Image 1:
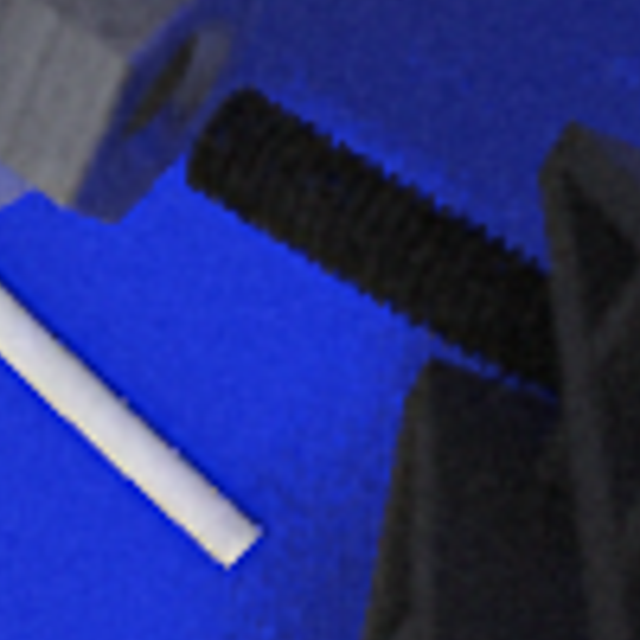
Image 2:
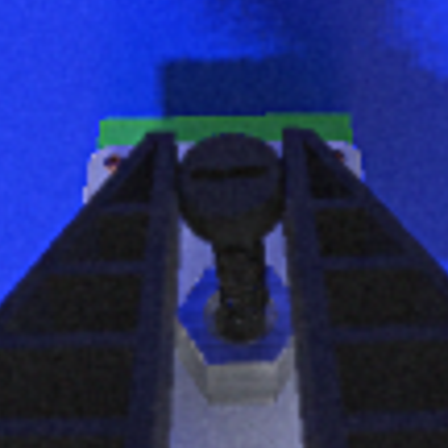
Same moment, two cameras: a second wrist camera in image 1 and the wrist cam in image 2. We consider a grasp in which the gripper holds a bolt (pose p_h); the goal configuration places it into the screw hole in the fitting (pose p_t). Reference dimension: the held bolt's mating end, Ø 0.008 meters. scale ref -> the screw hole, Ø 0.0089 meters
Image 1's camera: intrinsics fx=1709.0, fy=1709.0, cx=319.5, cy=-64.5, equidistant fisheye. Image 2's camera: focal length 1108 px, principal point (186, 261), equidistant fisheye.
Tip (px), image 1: (217, 135)
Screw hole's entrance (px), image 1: (176, 96)
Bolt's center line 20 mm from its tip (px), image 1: (482, 296)
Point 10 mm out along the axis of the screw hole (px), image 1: (302, 181)
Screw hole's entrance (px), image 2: (240, 314)
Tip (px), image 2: (245, 301)
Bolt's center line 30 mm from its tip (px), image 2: (232, 195)
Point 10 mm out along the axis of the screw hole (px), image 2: (239, 281)
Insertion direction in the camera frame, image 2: [0.05, 0.55, 0.83]
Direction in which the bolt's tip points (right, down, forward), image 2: [0.11, 0.52, 0.85]
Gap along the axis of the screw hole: 3.6 mm
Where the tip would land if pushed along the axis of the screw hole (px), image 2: (245, 312)
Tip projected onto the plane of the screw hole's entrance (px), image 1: (174, 105)
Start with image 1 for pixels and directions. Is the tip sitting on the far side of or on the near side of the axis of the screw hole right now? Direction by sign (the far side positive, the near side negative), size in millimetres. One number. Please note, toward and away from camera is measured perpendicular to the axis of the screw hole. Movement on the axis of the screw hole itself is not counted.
0.7
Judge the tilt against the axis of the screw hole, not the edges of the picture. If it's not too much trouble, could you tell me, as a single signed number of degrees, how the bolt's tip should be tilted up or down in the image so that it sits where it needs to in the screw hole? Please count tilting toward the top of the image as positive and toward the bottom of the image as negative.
+2.1°
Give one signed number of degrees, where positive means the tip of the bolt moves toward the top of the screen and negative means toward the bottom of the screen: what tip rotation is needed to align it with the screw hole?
2.1
